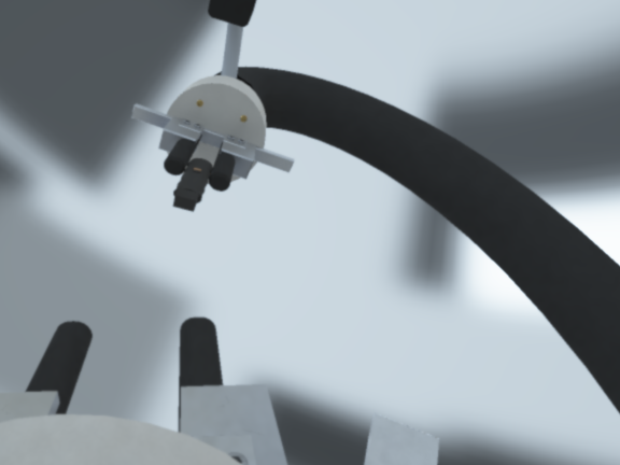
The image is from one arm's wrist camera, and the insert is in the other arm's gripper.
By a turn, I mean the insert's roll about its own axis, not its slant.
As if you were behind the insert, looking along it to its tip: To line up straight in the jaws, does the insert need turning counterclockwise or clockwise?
Counterclockwise
